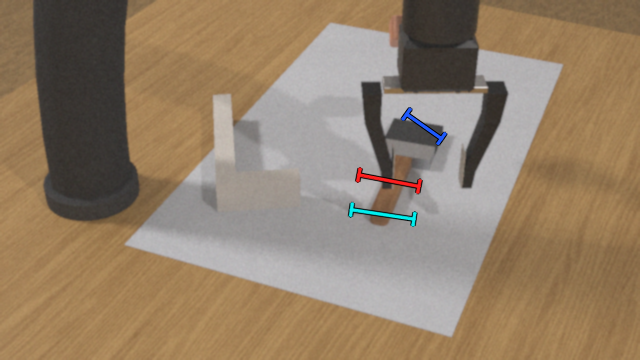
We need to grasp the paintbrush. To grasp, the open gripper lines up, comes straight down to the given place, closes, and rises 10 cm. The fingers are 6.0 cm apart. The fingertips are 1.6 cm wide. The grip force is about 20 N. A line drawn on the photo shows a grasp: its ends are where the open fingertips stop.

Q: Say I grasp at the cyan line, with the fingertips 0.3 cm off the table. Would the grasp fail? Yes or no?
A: No
